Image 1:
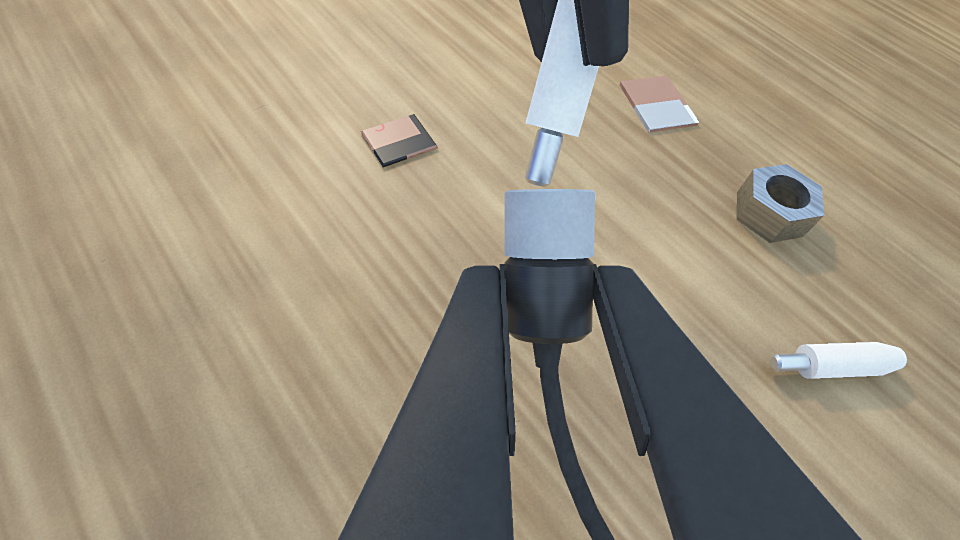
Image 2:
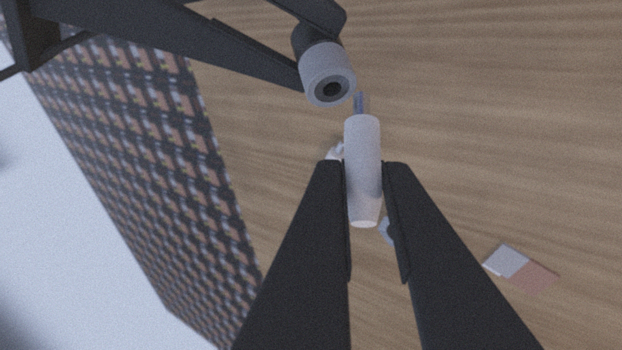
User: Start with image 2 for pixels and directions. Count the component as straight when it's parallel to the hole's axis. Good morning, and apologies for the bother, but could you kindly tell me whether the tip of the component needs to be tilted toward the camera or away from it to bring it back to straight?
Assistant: Away
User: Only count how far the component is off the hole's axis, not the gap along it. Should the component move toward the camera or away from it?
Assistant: toward
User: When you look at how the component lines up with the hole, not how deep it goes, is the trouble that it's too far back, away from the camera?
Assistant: Yes
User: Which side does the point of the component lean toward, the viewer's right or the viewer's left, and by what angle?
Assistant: The viewer's right, 16.9°
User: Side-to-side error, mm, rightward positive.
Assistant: 7.9 mm
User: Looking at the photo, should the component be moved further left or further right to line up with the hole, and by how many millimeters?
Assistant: Further left, 7.9 mm
